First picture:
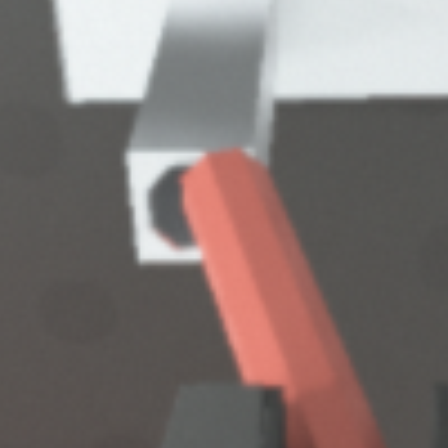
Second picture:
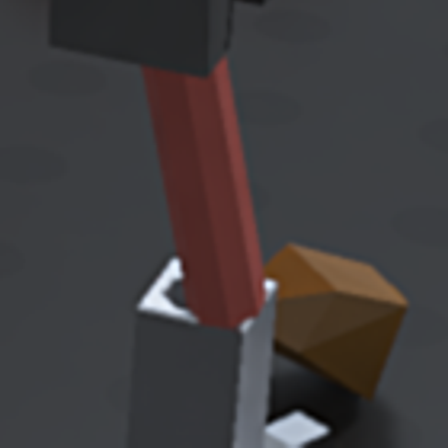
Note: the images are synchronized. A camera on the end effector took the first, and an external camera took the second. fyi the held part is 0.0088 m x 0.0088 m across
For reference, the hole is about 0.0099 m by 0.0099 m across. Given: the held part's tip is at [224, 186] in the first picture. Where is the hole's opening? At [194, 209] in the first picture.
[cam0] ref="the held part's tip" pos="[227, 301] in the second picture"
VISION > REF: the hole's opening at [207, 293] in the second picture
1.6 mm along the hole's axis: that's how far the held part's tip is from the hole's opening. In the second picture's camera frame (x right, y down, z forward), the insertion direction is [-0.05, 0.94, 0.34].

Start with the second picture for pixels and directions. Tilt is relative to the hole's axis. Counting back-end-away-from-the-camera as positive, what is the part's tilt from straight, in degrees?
-13 degrees
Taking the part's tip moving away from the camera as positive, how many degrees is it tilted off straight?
13°
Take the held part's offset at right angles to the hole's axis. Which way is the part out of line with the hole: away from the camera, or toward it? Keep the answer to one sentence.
It is out of line toward the camera.
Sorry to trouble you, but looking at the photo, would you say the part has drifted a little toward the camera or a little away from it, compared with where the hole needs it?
toward
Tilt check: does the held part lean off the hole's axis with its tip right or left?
right
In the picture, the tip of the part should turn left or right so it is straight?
left
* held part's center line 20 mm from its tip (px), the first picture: [269, 301]
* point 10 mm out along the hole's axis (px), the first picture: [185, 255]
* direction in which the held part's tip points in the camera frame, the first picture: [-0.26, -0.65, 0.71]
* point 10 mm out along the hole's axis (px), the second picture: [213, 217]
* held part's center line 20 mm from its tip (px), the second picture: [203, 169]
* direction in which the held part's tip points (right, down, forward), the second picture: [0.17, 0.84, 0.52]
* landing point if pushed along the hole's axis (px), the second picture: [226, 313]
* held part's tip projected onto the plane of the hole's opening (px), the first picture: [225, 179]
